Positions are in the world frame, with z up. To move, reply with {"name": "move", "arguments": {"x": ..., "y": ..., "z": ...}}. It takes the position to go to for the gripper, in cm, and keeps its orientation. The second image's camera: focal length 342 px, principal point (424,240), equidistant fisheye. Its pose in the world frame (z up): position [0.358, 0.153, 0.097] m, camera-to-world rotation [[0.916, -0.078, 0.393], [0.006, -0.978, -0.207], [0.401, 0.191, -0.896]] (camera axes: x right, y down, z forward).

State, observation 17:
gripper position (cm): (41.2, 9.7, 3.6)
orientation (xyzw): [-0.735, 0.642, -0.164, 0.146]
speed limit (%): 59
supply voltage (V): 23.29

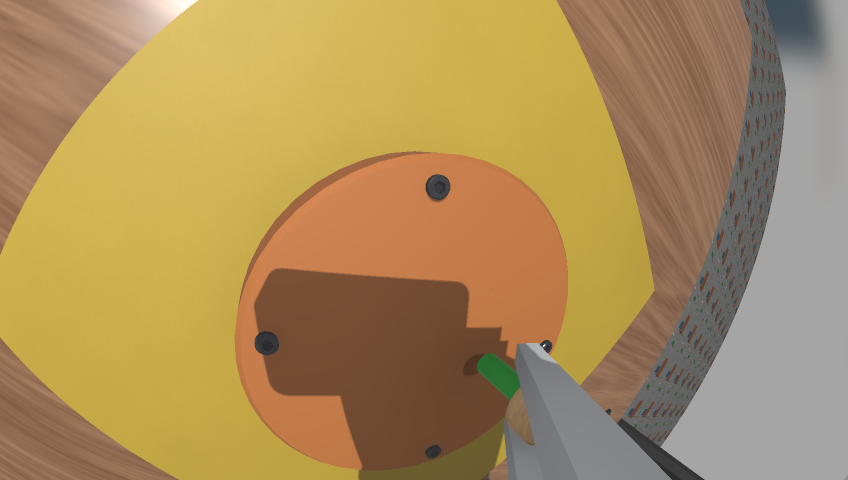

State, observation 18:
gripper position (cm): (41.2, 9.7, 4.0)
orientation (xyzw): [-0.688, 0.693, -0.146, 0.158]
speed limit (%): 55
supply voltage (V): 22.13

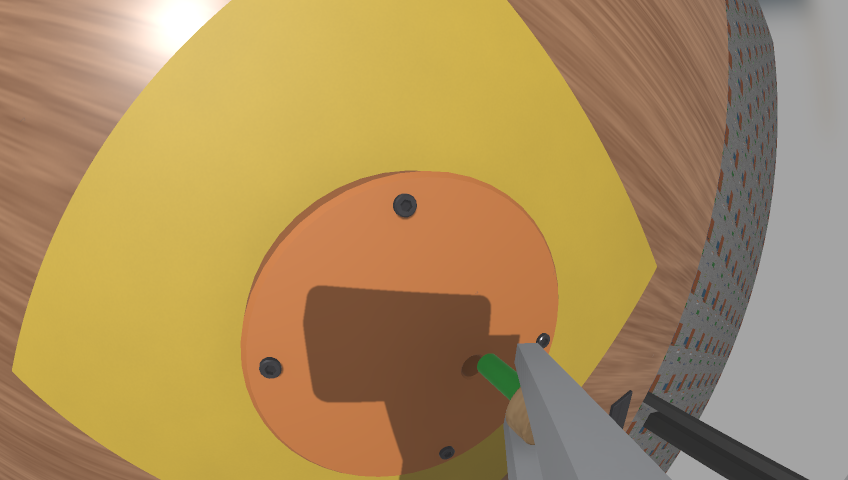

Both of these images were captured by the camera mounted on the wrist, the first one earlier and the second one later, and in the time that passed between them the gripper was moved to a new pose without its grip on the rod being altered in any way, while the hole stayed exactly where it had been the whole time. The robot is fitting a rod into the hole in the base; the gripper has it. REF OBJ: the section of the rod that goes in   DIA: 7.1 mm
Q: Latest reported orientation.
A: [-0.688, 0.693, -0.146, 0.158]

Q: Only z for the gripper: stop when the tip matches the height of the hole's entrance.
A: {"name": "move", "arguments": {"x": 41.2, "y": 9.7, "z": 3.5}}
